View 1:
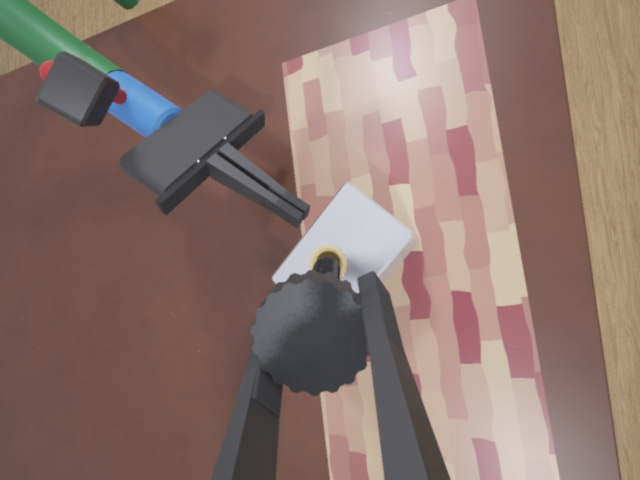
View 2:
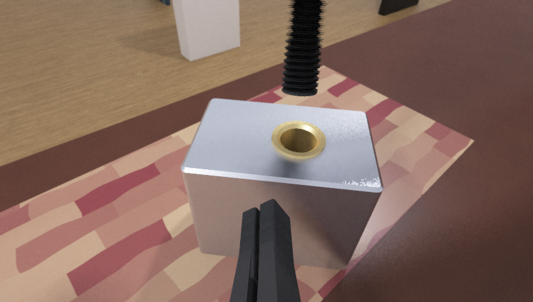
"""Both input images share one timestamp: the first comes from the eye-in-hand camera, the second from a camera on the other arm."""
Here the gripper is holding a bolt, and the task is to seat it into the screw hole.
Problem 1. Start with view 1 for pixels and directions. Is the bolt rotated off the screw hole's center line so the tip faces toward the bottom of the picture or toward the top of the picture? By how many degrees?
up, 13 deg
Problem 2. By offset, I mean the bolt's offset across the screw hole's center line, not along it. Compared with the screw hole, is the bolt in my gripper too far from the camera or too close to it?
It's too close to the camera.
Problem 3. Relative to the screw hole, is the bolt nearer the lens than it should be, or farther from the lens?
Nearer
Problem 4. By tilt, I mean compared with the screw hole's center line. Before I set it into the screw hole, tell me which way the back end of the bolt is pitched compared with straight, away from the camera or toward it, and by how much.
Toward the camera by 14°
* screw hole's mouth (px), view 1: [327, 264]
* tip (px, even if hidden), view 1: [326, 269]
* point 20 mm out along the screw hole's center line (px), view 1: [318, 264]
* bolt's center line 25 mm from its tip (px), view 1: [324, 279]
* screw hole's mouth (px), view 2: [298, 137]
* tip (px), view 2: [299, 92]
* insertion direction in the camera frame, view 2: [-0.03, 0.73, 0.69]
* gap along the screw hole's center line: 25 mm
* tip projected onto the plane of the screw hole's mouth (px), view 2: [294, 128]
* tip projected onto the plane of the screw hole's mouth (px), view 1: [336, 268]
